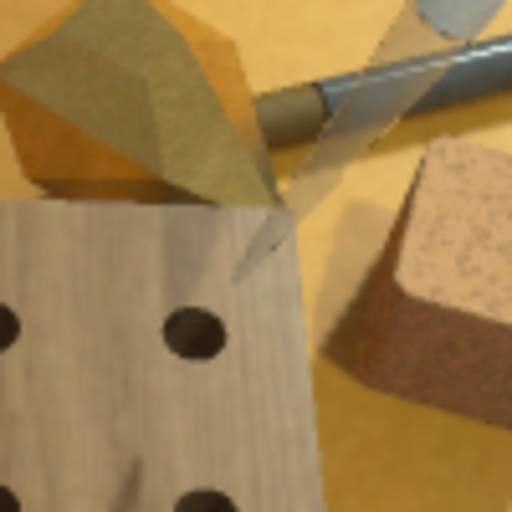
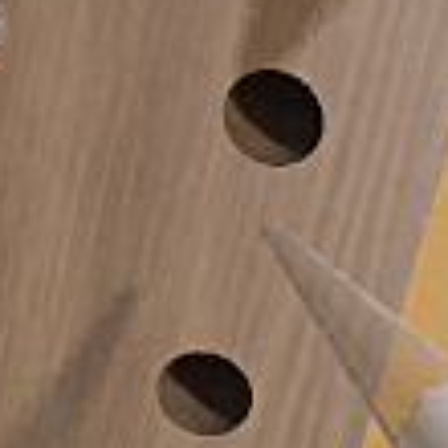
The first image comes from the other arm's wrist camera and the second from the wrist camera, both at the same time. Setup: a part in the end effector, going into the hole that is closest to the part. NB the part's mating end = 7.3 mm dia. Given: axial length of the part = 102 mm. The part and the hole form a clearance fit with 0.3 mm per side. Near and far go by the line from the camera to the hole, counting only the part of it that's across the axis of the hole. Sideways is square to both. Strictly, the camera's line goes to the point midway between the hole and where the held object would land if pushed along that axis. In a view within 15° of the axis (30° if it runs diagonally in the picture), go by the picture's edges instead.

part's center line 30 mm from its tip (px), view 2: (400, 376)
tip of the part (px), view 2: (270, 229)
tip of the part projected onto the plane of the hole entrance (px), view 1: (211, 353)
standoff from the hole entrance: 16 mm
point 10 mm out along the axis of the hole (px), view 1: (208, 287)

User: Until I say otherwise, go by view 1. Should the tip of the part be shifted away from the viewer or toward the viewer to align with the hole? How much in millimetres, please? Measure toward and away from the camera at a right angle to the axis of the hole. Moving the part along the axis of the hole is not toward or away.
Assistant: away, 2 mm

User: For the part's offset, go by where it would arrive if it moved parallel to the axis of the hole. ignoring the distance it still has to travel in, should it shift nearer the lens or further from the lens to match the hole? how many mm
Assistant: further from the lens, 2 mm
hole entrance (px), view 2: (273, 118)
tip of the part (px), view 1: (234, 280)
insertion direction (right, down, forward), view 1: [-0.03, 0.51, 0.86]
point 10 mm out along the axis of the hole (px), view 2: (260, 161)

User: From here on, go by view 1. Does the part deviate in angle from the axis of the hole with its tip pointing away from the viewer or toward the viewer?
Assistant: toward
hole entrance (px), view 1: (194, 333)
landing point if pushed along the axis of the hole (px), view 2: (289, 158)

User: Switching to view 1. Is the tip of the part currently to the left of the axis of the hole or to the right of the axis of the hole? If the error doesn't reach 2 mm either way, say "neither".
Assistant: right

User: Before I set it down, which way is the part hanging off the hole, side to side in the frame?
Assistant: Right
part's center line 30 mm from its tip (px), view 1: (384, 91)

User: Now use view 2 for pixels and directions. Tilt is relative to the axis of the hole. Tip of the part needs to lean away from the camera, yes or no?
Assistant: No

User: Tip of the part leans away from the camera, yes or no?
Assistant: Yes
